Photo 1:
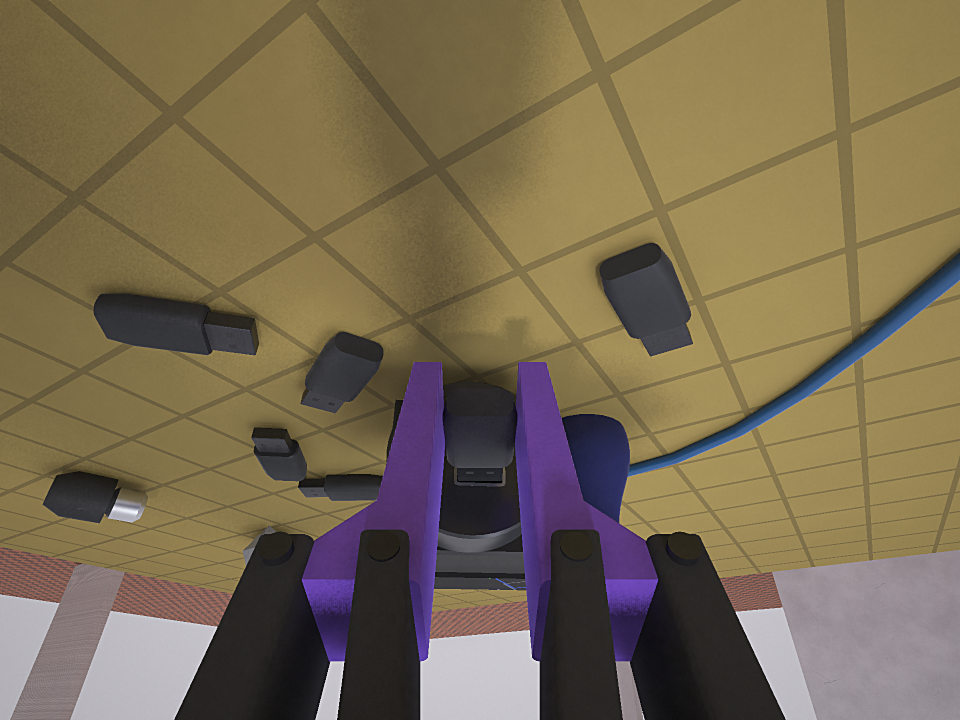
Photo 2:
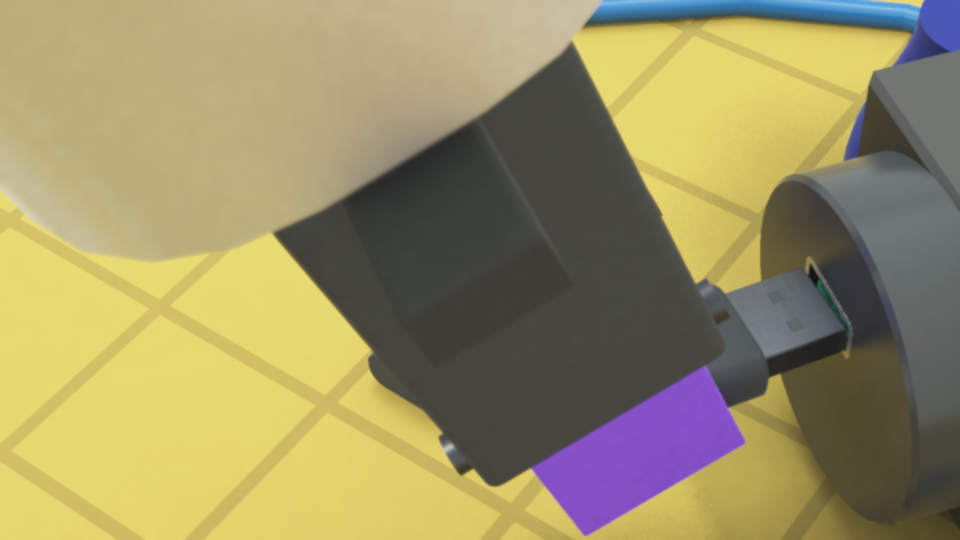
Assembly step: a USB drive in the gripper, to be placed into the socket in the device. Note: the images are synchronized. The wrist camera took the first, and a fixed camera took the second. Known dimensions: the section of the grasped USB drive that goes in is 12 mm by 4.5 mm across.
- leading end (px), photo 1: [479, 473]
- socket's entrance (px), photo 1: [479, 474]
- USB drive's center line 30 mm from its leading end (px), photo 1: [479, 419]
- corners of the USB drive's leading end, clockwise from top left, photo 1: [458, 465], [501, 465], [502, 481], [457, 481]
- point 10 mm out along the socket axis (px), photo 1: [482, 459]
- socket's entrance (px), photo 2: [827, 306]
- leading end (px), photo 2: [823, 308]
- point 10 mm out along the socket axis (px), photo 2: [756, 326]
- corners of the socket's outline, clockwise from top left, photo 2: [810, 261], [850, 329], [846, 353], [806, 285]
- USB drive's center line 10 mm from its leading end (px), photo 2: [754, 332]
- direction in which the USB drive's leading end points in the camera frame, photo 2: [0.93, -0.31, 0.20]
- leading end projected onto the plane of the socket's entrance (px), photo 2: [827, 307]
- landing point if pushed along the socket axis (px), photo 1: [479, 474]

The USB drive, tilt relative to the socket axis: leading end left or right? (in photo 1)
right

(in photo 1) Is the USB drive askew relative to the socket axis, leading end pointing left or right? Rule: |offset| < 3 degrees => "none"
right

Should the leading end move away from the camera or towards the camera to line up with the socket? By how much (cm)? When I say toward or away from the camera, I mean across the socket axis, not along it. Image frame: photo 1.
0.0 cm

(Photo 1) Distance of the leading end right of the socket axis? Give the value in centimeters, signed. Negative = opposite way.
0.0

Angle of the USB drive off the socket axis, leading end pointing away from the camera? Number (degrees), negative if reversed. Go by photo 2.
+2

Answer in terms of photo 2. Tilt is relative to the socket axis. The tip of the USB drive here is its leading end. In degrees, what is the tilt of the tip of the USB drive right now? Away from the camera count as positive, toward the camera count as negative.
+2°
